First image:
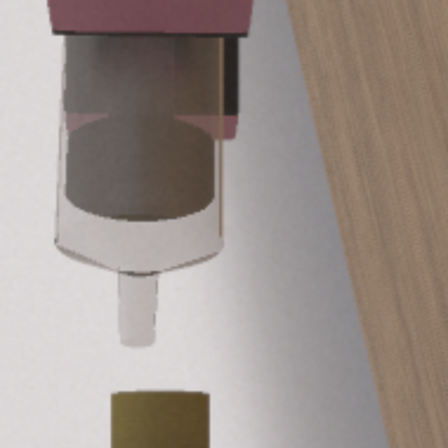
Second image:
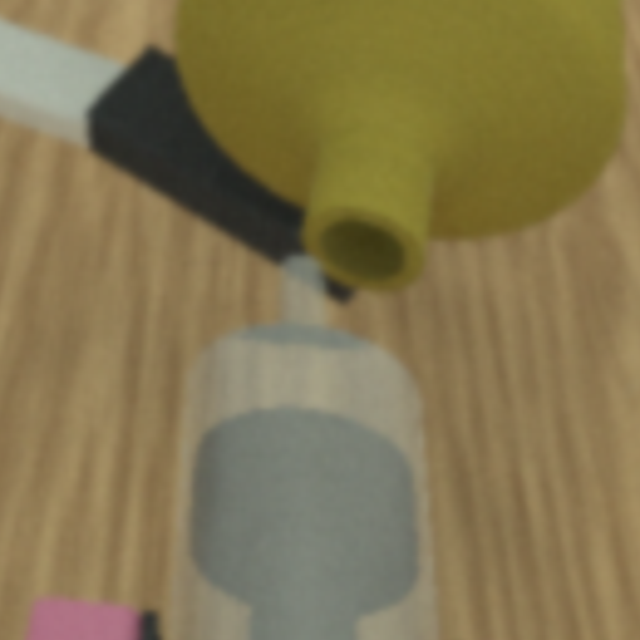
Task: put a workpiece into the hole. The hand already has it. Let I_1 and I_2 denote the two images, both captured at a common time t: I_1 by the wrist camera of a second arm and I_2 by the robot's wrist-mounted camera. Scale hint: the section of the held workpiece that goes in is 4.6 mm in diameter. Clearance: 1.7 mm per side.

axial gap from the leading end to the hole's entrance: 5.2 mm
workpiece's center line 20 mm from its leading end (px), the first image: (140, 174)
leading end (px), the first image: (136, 343)
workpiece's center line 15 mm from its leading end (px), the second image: (302, 441)
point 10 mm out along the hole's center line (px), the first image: (160, 305)

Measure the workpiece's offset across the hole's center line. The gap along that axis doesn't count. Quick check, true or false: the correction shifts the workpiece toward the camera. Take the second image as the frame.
False

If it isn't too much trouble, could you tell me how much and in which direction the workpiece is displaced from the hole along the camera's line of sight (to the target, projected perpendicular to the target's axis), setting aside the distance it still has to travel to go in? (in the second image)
2.1 mm toward the camera
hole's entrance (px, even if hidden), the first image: (160, 393)
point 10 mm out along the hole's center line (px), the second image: (348, 351)
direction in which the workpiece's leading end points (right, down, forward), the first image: [-0.01, 0.95, -0.33]
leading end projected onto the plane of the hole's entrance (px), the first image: (136, 390)
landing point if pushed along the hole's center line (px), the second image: (311, 220)

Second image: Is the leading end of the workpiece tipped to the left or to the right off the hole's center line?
left
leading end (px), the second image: (302, 269)
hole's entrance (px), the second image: (363, 250)

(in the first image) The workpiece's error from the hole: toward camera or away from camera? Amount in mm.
Toward camera, 4.8 mm.

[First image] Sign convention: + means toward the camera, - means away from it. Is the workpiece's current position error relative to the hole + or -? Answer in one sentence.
The error is +.

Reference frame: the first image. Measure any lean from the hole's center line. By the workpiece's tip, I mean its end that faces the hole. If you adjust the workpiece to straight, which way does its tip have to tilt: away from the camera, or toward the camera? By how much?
Away from the camera, 10 degrees

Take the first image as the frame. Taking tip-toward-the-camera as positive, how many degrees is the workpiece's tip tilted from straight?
10 degrees
